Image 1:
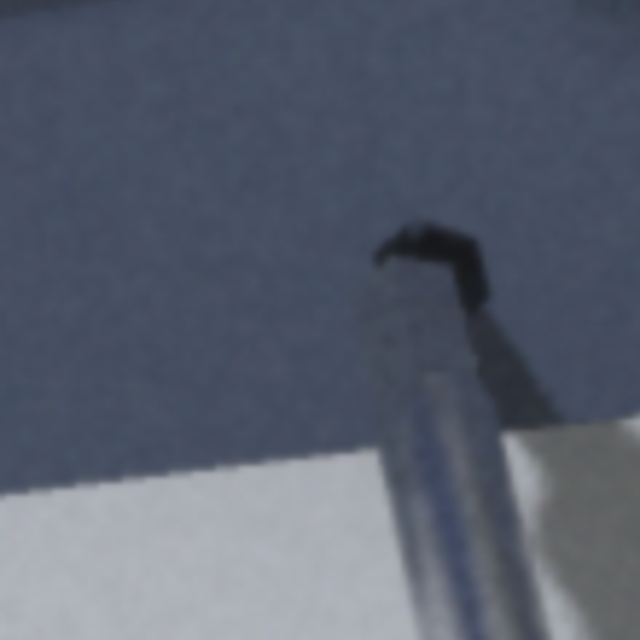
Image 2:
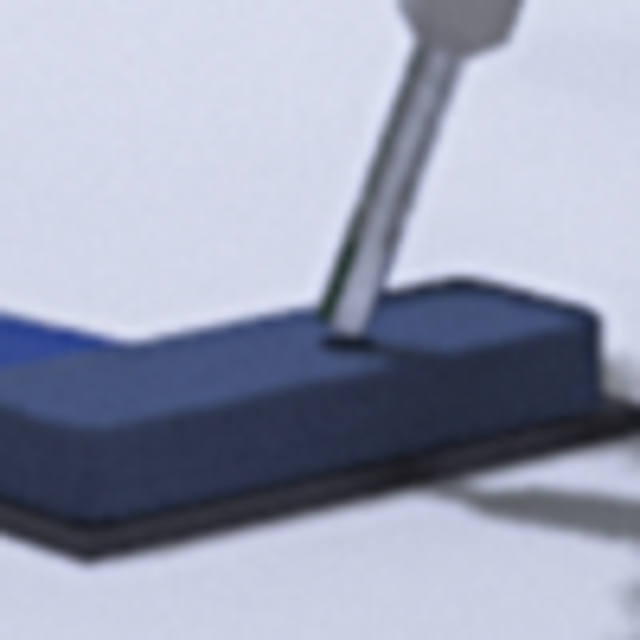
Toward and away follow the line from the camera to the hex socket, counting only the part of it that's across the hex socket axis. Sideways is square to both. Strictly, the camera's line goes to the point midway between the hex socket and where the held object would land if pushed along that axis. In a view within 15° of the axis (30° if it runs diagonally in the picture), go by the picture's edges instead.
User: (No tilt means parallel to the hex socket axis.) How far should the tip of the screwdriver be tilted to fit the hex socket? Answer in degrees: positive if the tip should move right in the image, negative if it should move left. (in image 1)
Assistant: +20°
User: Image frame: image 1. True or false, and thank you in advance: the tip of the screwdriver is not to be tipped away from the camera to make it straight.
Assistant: False
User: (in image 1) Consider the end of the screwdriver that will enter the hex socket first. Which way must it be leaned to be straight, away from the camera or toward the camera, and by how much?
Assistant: Away from the camera, 3°
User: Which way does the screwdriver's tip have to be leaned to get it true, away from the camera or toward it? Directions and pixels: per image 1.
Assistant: Away
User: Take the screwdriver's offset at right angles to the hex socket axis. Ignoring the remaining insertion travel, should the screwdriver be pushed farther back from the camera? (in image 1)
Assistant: No.
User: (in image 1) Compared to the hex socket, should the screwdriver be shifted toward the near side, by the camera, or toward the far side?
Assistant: Toward the near side, 0.9 mm.
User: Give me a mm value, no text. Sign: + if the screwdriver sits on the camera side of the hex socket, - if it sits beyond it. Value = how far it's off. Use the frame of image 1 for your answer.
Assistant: -0.9
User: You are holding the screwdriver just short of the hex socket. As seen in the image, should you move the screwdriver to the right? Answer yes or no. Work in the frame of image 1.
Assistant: Yes
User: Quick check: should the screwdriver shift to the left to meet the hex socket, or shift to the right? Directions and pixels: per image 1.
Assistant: It should shift to the right.
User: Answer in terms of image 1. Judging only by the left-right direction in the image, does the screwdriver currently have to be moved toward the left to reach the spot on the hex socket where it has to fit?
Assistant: No
